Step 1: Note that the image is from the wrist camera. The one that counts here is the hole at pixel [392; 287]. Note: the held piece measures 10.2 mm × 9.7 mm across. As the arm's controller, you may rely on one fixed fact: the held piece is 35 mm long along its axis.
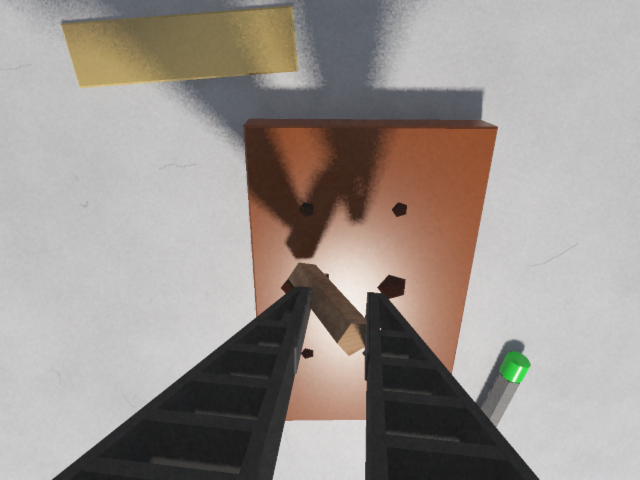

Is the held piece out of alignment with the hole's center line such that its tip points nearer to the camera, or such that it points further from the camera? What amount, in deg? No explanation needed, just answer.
Nearer, 4 deg
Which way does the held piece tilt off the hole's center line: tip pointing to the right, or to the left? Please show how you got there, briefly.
Tip at (303, 275)
30 mm back along its center line: (346, 326)
If it were straight, that would be at (301, 332)
The difference has a component of 43.7 px to the right
At about 3.8 px/mm, that's 43.7 / 3.8 = 11.5 mm
Its tail end leans asin(11.5 / 30) = 23° that way, so its tip points to the left
Final answer: Left
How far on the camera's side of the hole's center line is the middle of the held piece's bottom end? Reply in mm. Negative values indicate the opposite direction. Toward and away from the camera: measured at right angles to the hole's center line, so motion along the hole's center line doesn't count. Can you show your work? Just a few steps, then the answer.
Tip at (303, 275), hole at (392, 287)
Gap along the axis ≈ 8.7 mm
Pushed straight in, it lands at (303, 262)
Its miss has a component of 39.0 px nearer to the camera
Scale that way ≈ 2.47 px/mm
Offset = 39.0 / 2.47 = 15.8 mm
Final answer: 15.8
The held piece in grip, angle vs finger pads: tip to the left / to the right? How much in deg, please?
Left, 31 deg
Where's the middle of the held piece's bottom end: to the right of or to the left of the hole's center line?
Left
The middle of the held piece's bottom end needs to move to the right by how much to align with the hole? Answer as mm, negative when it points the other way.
29.2
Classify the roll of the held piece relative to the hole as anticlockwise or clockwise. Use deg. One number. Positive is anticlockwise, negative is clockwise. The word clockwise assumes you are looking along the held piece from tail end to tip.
-1
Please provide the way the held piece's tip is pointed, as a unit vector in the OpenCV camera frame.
[-0.41, -0.38, 0.83]
